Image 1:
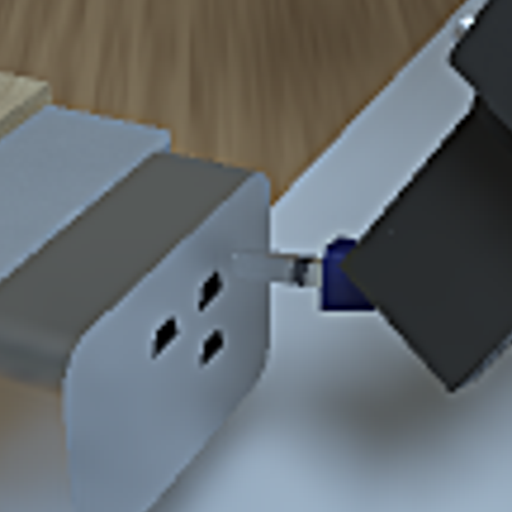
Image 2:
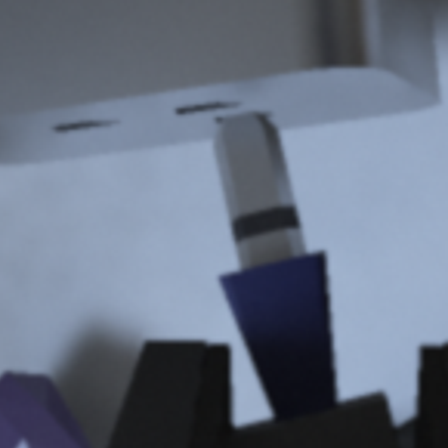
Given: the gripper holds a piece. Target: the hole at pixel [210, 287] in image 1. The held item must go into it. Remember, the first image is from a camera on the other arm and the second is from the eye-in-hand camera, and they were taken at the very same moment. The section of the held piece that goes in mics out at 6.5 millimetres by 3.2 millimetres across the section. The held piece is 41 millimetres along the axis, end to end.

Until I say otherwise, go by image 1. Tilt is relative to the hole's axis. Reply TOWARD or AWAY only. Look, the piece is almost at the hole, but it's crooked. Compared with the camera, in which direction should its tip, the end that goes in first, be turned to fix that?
AWAY

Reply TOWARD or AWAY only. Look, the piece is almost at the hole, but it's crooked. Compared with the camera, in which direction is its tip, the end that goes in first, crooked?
TOWARD

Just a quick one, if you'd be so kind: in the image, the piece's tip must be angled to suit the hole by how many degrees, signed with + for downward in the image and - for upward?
-6°

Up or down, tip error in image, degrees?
Down 6°

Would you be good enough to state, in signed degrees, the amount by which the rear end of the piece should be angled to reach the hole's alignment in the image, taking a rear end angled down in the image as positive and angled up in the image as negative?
+6°

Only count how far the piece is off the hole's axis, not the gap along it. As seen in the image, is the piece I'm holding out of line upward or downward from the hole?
upward

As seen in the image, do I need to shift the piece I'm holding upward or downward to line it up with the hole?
downward

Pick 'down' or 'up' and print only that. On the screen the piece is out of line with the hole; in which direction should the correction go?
down

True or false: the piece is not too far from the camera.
False

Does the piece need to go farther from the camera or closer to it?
Closer to the camera, by 2.5 mm.
